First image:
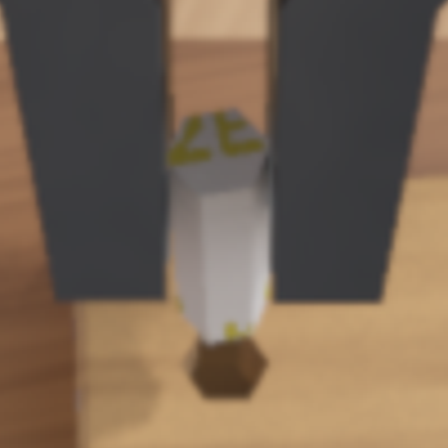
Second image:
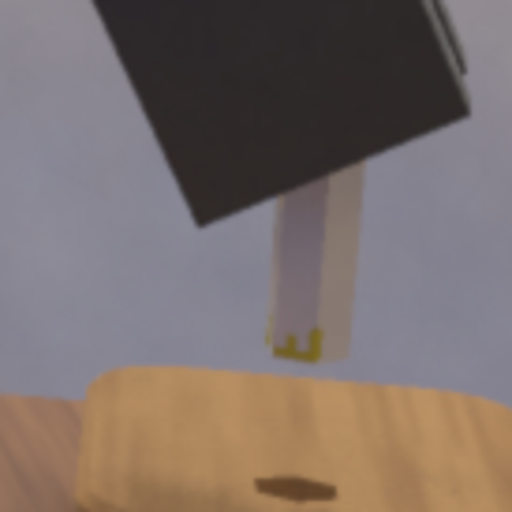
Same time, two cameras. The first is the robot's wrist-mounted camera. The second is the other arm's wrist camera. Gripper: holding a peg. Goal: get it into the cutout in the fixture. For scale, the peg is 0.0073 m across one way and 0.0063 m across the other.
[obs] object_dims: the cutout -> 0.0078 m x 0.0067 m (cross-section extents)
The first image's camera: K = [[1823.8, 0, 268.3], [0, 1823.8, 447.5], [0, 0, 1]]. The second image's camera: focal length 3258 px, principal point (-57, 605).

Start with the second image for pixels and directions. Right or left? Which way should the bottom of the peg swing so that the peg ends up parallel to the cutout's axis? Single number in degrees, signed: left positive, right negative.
2
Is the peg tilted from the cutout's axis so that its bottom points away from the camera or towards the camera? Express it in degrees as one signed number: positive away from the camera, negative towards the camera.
5
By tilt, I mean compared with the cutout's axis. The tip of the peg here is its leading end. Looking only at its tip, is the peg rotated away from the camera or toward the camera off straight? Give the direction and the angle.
Away from the camera, 5°
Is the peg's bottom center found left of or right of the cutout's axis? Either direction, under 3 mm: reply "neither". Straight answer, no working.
neither
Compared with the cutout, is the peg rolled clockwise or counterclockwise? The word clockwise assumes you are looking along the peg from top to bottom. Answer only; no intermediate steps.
Counterclockwise
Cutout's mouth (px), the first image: (225, 364)
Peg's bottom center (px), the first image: (223, 303)
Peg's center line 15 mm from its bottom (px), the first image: (220, 213)
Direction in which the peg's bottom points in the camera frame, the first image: [-0.01, 0.36, 0.93]
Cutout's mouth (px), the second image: (296, 488)
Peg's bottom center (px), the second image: (306, 350)
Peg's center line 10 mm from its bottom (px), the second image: (316, 231)
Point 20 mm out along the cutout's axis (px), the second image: (323, 251)
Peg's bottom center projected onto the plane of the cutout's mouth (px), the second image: (290, 491)
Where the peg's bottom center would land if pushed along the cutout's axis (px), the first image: (213, 359)
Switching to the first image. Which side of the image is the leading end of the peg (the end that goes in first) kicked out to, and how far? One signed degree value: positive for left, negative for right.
-5°
